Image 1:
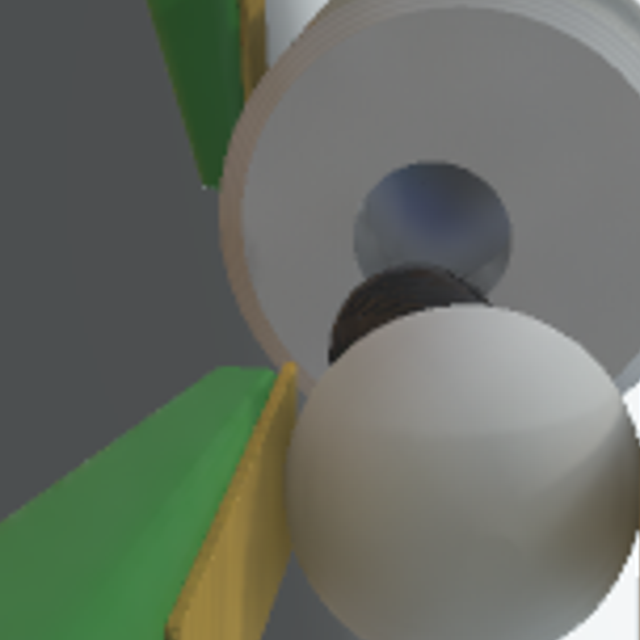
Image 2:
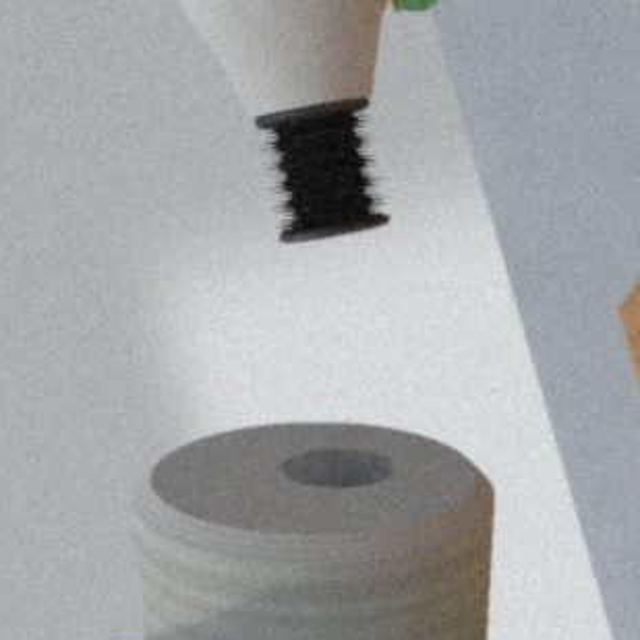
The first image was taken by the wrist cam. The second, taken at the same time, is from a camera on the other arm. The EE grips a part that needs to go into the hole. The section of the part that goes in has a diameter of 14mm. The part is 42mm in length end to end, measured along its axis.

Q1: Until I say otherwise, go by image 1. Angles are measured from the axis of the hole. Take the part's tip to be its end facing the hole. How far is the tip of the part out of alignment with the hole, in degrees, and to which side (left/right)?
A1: 11 degrees, left
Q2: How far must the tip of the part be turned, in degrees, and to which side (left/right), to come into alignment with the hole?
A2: 11 degrees, right
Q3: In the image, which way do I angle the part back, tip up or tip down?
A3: Tip down
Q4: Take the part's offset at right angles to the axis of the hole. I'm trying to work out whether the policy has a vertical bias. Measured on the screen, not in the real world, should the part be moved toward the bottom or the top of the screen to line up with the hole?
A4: Top
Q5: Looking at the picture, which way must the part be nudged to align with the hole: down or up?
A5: Up
